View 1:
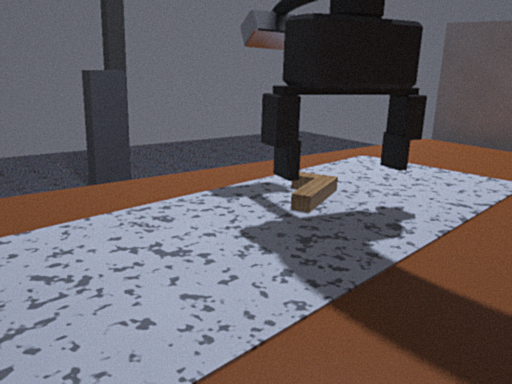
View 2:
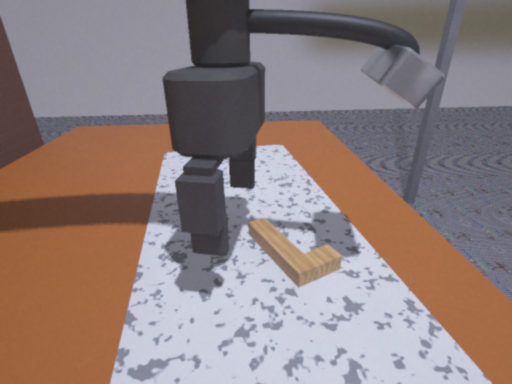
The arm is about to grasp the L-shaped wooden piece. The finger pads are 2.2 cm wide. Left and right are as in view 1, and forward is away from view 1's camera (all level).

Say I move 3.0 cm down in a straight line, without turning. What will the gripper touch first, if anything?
Nothing
